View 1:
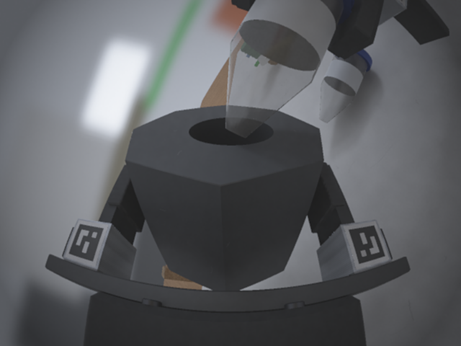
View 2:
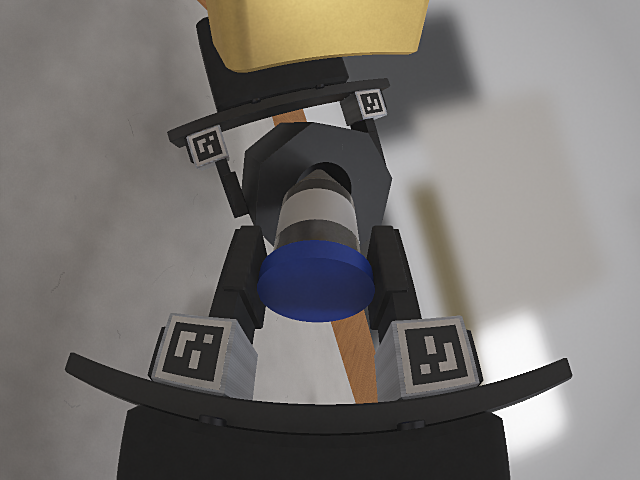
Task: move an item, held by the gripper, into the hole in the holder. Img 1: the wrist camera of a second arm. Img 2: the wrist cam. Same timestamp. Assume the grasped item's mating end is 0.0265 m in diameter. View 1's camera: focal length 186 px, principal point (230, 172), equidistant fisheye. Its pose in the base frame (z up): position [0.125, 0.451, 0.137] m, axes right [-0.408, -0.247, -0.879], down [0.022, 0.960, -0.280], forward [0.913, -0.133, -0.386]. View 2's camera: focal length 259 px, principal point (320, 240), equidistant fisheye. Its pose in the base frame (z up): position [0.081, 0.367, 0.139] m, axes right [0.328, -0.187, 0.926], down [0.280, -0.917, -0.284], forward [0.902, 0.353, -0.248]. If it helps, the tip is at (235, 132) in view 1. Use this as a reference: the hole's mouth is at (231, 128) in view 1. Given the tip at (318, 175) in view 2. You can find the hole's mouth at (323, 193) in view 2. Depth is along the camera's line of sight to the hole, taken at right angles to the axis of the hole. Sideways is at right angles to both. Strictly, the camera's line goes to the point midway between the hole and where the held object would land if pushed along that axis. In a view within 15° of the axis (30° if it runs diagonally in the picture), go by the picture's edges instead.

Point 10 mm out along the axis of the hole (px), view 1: (231, 99)
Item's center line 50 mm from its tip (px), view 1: (301, 5)
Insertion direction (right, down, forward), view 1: [0.00, 0.84, 0.54]
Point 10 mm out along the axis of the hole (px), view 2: (333, 199)
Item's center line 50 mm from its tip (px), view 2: (316, 265)
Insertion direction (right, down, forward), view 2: [-0.38, -0.41, 0.83]
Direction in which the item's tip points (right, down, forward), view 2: [0.01, -0.71, 0.70]
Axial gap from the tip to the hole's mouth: 1.8 mm
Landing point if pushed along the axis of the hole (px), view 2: (317, 174)
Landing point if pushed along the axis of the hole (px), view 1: (235, 138)
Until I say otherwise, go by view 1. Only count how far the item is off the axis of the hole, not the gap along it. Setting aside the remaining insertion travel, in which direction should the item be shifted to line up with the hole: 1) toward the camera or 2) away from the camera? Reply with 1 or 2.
2
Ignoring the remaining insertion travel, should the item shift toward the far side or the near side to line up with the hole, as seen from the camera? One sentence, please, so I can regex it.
It should shift toward the far side.
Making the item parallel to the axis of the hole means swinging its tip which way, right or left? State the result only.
Right
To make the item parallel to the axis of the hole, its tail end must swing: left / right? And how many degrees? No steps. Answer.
Left, 25.5°
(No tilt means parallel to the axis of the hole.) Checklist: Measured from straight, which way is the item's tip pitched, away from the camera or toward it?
The tip is pitched 15.5° toward the camera.
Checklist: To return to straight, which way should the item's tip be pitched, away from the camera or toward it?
The tip should be pitched 15.5° away from the camera.
